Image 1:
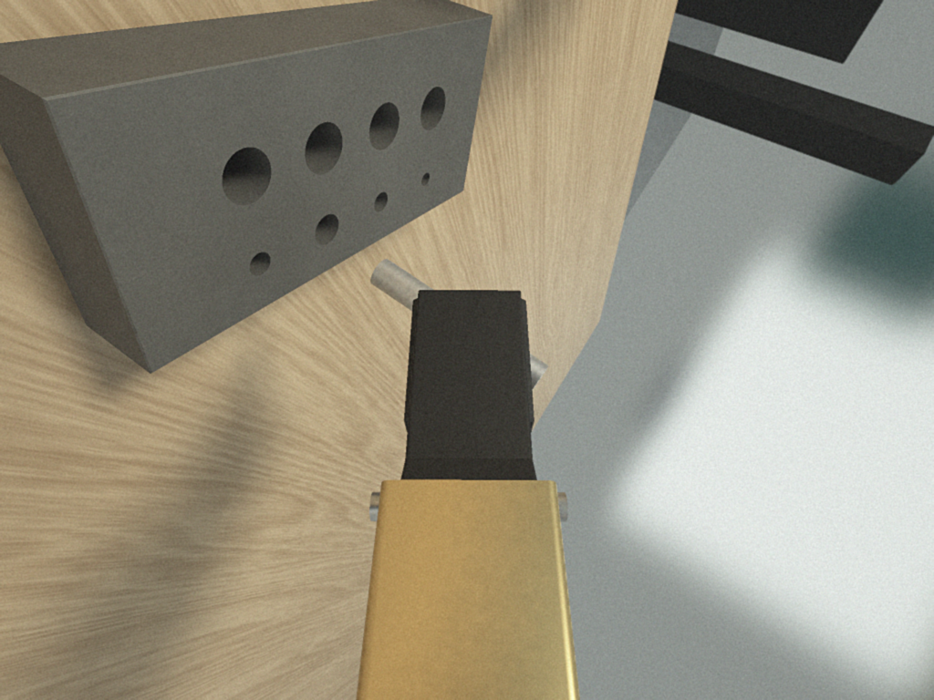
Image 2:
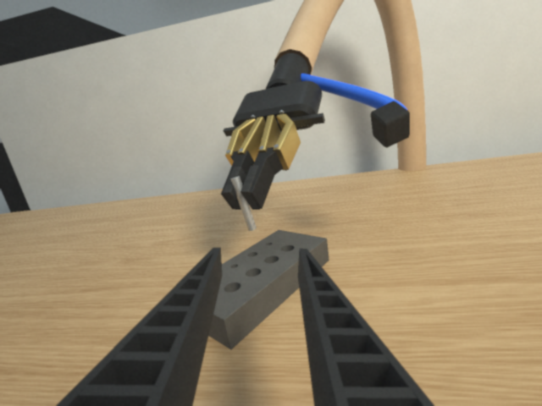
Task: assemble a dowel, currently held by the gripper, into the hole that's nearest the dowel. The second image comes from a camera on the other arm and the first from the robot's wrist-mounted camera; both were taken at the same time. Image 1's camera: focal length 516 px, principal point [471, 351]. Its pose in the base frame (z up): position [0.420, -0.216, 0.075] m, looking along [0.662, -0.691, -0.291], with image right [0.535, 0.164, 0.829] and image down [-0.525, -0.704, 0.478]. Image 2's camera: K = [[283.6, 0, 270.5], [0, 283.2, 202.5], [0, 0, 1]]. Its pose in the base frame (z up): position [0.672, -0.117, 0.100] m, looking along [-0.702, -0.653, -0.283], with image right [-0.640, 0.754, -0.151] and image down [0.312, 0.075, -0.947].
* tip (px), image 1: [379, 271]
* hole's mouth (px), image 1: [327, 229]
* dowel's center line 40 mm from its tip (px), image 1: [507, 356]
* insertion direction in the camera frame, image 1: [-0.83, -0.48, 0.29]
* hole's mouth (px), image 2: [252, 254]
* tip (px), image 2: [252, 229]
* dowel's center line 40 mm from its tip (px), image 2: [238, 188]
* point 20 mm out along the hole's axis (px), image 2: [248, 234]
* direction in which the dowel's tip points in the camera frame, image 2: [0.29, 0.93, 0.21]
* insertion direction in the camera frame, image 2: [0.15, 0.95, 0.28]
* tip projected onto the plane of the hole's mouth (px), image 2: [256, 252]
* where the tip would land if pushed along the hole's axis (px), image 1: [313, 234]
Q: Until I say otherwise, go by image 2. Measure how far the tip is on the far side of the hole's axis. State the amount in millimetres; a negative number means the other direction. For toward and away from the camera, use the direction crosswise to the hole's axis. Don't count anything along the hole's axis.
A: 3.0
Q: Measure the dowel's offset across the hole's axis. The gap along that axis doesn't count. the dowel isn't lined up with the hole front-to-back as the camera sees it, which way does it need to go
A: forward, toward the camera
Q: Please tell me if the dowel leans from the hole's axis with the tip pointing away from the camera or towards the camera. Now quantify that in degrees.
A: towards, 5 deg
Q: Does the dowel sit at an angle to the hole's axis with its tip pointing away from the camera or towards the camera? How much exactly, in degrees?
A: towards, 5 deg
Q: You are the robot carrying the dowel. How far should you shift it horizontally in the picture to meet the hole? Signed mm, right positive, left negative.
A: -4.0 mm
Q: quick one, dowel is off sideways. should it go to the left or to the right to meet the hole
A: to the left
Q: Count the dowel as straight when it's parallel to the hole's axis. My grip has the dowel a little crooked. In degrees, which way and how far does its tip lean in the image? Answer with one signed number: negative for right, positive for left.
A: -8°
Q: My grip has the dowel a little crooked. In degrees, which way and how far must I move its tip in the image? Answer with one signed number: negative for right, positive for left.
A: 8°
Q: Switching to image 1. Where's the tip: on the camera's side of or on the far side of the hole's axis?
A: camera's side
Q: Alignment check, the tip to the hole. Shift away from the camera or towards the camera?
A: away
